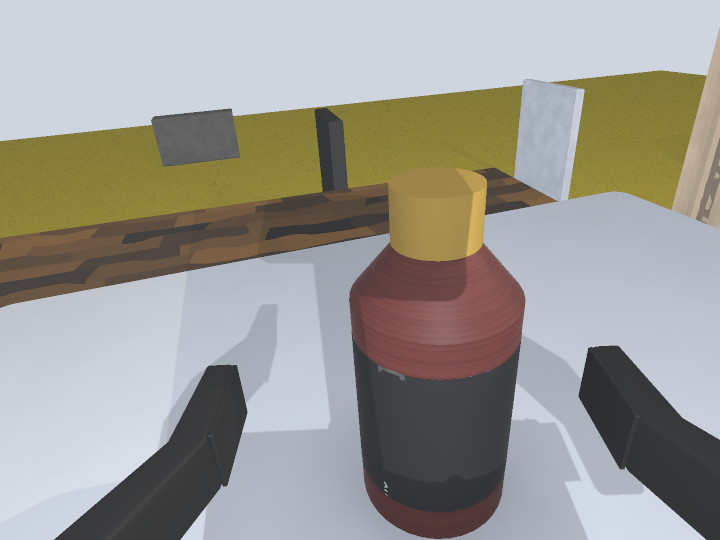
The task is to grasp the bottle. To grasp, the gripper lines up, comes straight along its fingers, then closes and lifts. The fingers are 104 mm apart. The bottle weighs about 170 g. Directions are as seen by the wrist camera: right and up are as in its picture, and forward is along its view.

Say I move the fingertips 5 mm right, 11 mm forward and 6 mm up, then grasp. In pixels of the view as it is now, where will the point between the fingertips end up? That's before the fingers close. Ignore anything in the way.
(424, 353)

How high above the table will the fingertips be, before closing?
68 mm

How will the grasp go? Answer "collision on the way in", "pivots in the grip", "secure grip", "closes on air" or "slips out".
secure grip

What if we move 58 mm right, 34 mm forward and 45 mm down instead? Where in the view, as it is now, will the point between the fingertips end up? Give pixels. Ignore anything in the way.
(554, 479)

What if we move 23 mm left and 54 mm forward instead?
(342, 350)

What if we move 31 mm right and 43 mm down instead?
(511, 519)

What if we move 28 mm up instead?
(411, 288)
